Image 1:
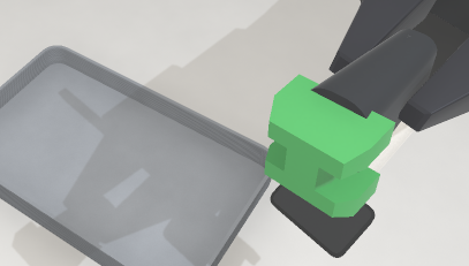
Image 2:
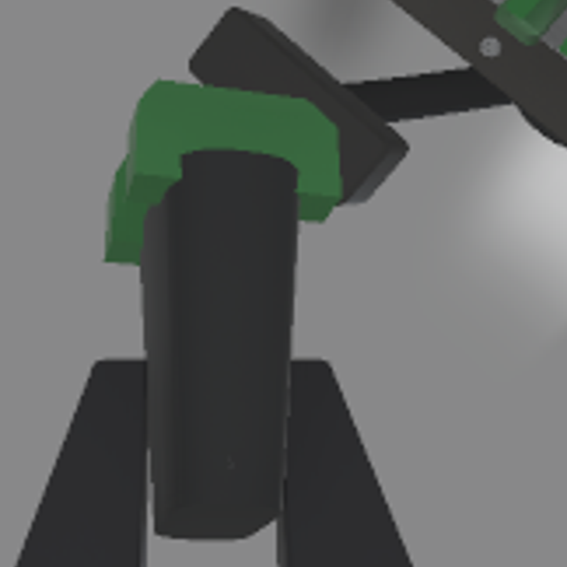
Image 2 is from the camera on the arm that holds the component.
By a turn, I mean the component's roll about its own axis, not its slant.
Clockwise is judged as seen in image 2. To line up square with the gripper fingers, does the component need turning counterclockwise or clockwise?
counterclockwise
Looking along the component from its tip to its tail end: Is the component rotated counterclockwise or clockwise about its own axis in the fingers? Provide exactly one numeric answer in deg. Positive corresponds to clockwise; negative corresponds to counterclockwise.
-12.5
